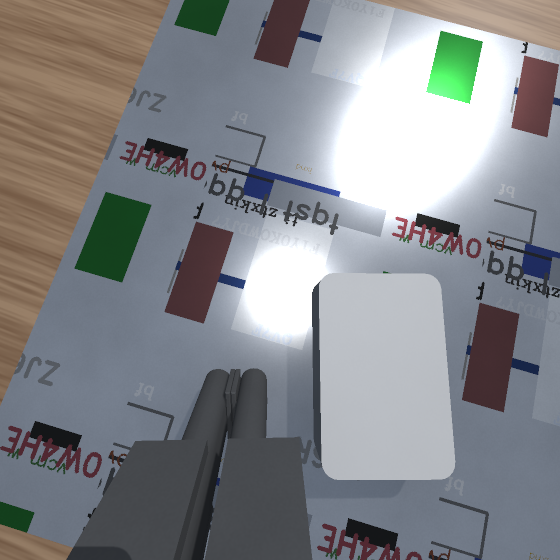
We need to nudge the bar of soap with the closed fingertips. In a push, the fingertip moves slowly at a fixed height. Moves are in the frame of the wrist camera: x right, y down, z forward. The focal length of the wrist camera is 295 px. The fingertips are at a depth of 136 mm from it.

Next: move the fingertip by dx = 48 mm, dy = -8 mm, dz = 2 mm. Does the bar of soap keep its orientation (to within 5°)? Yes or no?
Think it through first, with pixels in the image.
The push goes from (236, 391) to (340, 372).
In the image, it goes mostly right.
The center of mass is at (374, 367).
The push's line passes through the center of mass.
Pushing right, through the center of mass, slides it with almost no turn.
Answer: Yes
